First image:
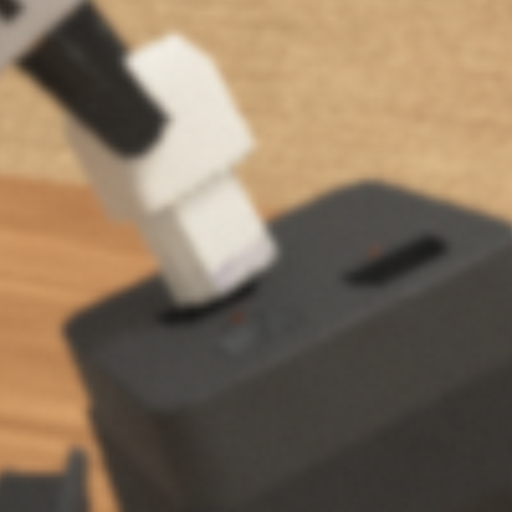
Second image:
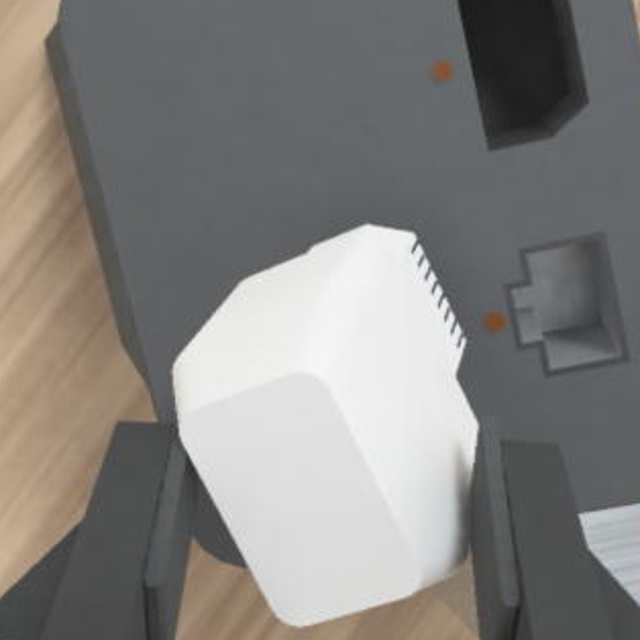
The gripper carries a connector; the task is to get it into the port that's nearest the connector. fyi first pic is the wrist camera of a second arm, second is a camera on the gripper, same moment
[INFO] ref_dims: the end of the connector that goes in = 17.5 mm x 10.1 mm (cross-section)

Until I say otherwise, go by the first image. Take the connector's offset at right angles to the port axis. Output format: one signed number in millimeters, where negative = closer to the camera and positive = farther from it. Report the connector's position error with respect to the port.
-1.0
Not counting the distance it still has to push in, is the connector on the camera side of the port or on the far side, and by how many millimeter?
On the camera side, 1.0 mm.
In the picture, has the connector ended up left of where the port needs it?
No
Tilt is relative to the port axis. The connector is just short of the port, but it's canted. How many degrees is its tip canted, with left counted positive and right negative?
-8.7°
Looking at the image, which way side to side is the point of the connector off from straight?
Right
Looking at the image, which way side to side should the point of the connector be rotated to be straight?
Left
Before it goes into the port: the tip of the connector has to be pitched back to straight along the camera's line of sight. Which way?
Away from the lens
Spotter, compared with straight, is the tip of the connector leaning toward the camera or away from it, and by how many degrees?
Toward the camera, 7.5°
